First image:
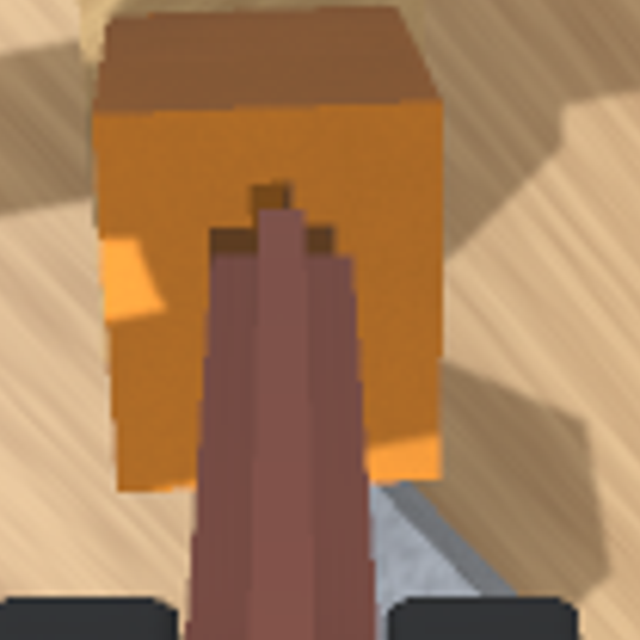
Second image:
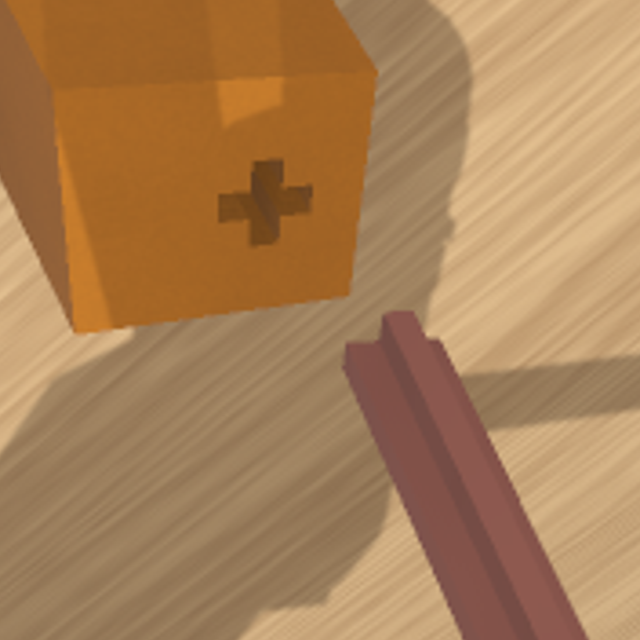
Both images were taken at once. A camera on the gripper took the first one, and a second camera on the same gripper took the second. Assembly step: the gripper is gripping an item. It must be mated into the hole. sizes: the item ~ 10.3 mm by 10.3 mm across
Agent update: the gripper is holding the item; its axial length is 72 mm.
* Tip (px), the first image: (282, 277)
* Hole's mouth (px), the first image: (273, 246)
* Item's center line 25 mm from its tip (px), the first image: (282, 427)
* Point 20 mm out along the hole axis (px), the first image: (282, 318)
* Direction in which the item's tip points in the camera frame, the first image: [0.00, -0.56, 0.83]
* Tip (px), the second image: (391, 352)
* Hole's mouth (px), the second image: (265, 203)
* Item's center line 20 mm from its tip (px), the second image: (457, 493)
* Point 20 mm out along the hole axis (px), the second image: (340, 334)
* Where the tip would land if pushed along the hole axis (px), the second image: (302, 199)
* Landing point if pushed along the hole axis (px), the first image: (270, 195)
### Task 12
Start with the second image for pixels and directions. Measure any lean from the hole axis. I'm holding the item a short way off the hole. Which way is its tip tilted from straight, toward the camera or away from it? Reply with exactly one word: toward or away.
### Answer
away
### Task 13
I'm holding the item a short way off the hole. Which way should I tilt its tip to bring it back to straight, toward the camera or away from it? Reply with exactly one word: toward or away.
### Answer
toward
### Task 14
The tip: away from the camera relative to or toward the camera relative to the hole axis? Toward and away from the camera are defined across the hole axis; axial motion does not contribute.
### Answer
Away
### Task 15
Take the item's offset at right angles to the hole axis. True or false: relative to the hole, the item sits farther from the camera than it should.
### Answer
True
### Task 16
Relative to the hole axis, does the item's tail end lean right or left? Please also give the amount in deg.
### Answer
Left, 4 deg
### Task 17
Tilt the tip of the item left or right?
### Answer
Left
